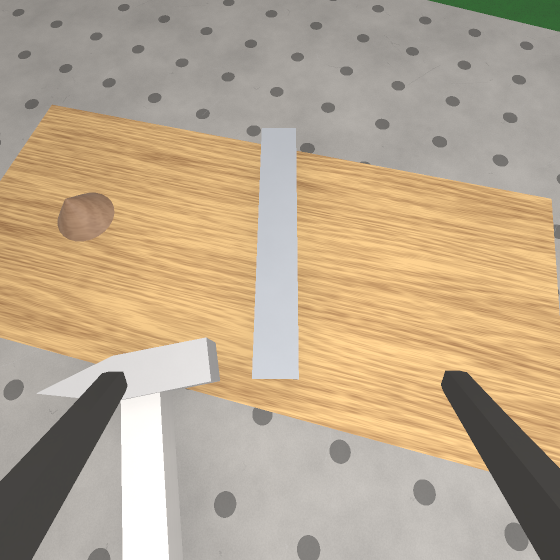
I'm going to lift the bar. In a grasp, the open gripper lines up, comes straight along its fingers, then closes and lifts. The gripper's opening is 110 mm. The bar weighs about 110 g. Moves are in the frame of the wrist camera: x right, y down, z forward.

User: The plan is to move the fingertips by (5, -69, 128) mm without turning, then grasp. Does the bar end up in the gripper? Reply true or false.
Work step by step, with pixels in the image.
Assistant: Open fingertips: (218, 236) and (357, 235)
Their height above the table: 8 mm
Way in: clear.
The fingers overlap it by 20 mm from their tips.
Width at the pads: 30 mm
Once gripped, the pads press on it head-on.
Weight: about 110 g
Center of mass: (277, 239)
The pads can hold that.
Answer: true

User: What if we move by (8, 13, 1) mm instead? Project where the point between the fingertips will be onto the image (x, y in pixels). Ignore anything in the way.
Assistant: (305, 414)

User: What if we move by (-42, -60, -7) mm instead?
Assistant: (153, 200)

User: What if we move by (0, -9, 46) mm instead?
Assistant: (282, 328)

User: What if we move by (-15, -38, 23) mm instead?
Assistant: (247, 270)

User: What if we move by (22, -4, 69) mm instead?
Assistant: (319, 331)

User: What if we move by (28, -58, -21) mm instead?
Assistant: (384, 191)

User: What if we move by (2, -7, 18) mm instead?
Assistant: (287, 346)

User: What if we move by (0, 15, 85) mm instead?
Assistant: (281, 356)
